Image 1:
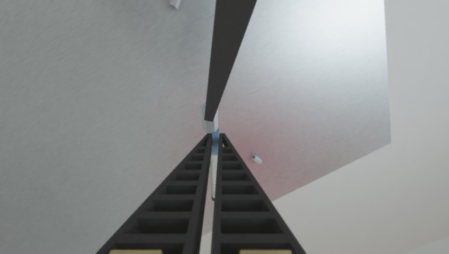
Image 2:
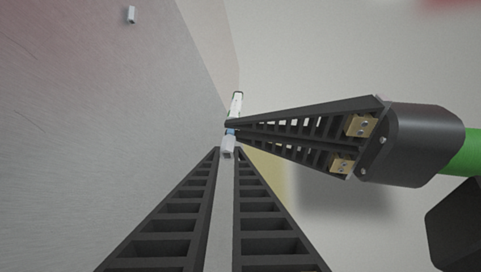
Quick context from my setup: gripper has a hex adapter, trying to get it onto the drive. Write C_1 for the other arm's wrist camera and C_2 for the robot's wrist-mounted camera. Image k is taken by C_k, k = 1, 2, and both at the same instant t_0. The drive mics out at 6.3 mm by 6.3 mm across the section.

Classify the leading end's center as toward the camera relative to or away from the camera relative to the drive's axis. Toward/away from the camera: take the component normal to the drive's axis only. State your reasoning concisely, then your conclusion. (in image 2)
Image 2: leading end at [229, 139], drive at [229, 135]
Image 1: leading end at [210, 129], drive at [215, 129]
Let g be the gap along the axis, d the offset away from image 2's camera, and s the offset to the right in image 2
s ≈ 0.5 mm
In image 2 it looks 3.6 mm out along the axis: 0.61 g + 0.79 d = 3.6
In image 1 it looks 0.6 mm out along the axis: 0.86 g + 0.13 d - 0.5 s = 0.6
Solving: g = 0.3 mm, d = 4.3 mm
Final answer: away
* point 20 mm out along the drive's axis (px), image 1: [214, 108]
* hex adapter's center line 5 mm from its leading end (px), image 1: [210, 124]
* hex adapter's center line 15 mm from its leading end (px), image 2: [227, 149]
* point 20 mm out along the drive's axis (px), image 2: [227, 149]
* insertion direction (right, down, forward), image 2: [0.08, -0.60, 0.80]
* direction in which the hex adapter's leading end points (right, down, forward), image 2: [0.06, -0.59, 0.80]
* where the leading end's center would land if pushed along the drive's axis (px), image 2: [229, 139]
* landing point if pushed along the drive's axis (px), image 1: [210, 129]
